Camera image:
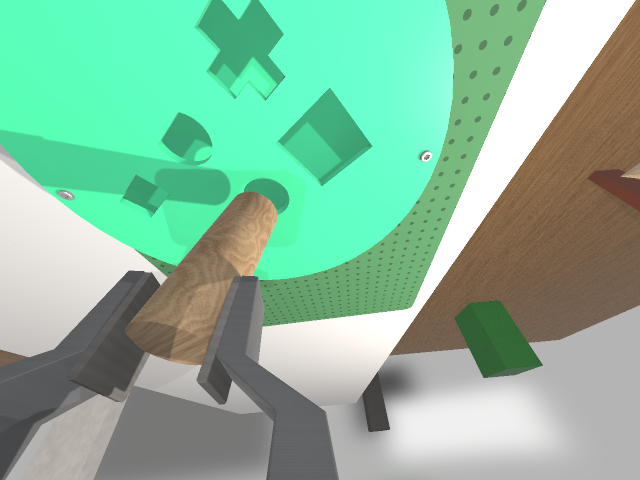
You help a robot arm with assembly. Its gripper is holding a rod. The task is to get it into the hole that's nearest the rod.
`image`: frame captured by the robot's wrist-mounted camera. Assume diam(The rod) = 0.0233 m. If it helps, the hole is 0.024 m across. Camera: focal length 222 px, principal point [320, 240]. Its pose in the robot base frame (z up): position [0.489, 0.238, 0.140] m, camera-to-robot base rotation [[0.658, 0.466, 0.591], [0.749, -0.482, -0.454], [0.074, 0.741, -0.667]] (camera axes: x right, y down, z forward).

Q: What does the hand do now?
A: Tilt the rod's back end 12 degrees right and 6 degrees away from the camera, pivoting on its tip. Move the rod 3.9 mm right and 4.3 mm away from the camera. Then guide it straight in.

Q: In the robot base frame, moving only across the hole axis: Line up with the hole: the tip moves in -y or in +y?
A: -y

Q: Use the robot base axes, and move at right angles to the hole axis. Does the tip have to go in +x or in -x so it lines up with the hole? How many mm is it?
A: 5.5 mm +x

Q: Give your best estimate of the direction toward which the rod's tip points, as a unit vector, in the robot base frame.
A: [0.23, 0.02, -0.97]

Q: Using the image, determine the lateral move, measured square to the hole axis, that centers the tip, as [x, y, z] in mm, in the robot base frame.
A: [5.5, -1.8, 0.0]

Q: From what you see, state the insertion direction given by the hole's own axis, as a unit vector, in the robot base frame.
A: [0.00, 0.00, -1.00]

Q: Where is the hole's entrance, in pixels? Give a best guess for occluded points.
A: [264, 198]

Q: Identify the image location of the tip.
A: [254, 212]

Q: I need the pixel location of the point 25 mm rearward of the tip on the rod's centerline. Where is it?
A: [234, 244]

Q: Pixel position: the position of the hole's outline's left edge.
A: [242, 194]

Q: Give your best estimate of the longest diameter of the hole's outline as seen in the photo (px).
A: 43

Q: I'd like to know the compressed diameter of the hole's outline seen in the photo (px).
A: 33

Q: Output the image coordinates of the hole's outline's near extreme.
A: [267, 181]

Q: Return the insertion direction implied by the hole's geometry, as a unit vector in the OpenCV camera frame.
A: [-0.07, -0.74, 0.67]

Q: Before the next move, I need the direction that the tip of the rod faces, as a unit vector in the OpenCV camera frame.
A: [0.10, -0.62, 0.78]

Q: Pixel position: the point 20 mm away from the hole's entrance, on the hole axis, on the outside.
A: [261, 222]

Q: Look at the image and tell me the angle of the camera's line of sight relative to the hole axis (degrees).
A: 38

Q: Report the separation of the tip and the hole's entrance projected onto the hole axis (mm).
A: 18.2

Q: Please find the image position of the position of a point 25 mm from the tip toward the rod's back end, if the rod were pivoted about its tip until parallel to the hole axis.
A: [247, 251]

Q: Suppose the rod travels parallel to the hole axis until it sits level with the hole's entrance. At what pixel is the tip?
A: [258, 191]

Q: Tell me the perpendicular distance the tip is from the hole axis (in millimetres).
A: 5.8

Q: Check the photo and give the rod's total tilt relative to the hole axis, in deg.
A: 14
